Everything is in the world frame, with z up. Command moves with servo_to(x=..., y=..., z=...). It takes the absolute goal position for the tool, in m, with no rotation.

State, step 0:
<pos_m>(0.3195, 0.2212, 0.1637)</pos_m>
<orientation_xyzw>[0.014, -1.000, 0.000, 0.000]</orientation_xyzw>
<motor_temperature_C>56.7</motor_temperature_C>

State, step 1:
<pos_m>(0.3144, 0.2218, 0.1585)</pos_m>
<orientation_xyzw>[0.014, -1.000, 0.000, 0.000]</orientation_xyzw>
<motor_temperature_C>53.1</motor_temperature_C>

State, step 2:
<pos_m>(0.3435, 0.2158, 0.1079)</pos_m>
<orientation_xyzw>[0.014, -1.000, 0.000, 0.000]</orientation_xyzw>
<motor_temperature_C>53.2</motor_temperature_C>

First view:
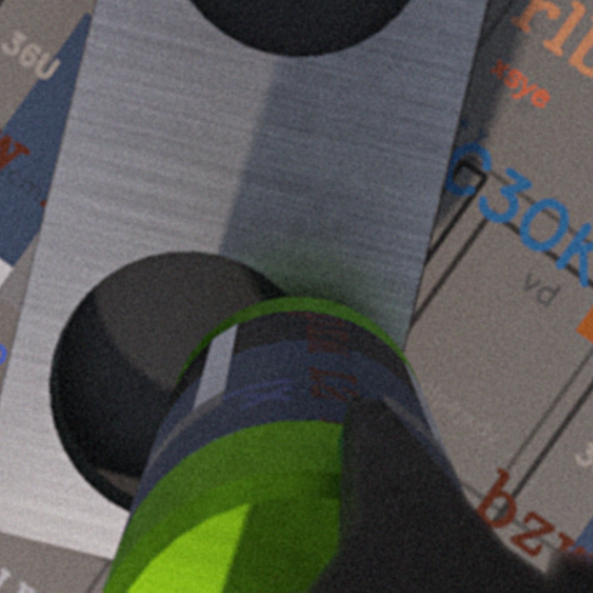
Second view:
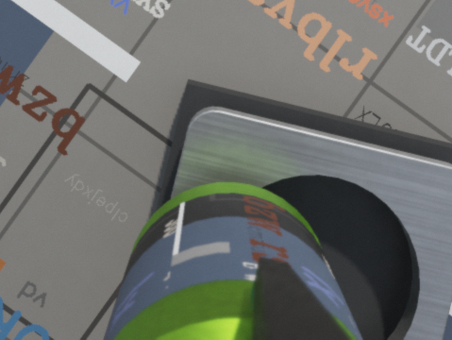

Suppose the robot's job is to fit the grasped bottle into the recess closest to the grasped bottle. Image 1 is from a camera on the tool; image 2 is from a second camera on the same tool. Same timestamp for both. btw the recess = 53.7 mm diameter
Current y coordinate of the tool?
0.2158
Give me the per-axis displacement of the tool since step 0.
(0.0240, -0.0054, -0.0558)
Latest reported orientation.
[0.014, -1.000, 0.000, 0.000]
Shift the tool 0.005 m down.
servo_to(x=0.3435, y=0.2158, z=0.1029)
